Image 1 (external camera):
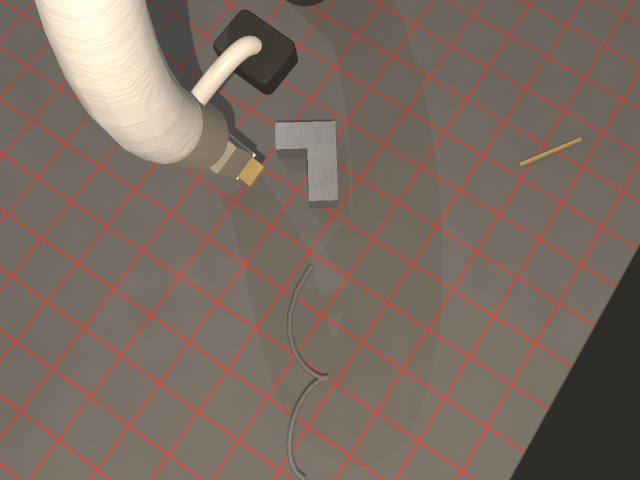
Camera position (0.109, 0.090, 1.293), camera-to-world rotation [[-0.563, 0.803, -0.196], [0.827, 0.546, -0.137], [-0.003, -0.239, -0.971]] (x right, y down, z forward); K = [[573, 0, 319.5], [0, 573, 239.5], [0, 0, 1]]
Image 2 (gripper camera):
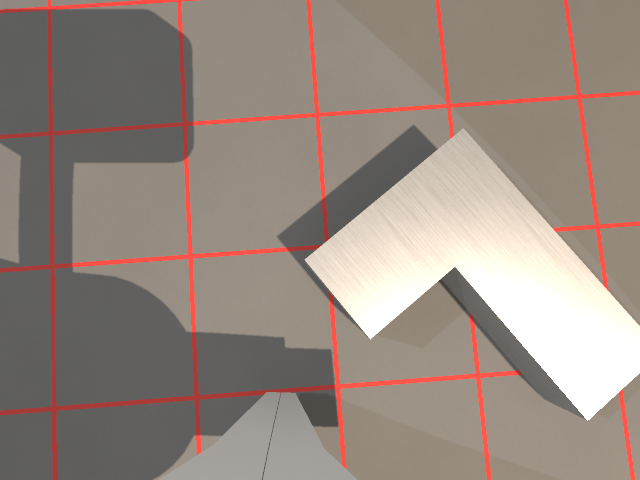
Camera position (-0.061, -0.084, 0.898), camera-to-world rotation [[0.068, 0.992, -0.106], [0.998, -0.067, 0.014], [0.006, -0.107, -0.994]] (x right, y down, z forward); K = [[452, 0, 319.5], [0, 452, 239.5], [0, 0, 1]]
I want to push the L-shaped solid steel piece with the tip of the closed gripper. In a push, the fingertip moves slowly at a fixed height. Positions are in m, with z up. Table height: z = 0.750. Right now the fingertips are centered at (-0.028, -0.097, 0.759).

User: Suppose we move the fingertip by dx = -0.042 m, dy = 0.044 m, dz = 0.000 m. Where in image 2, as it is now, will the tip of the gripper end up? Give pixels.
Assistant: (414, 254)

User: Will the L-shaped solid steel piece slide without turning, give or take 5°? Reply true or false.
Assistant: false
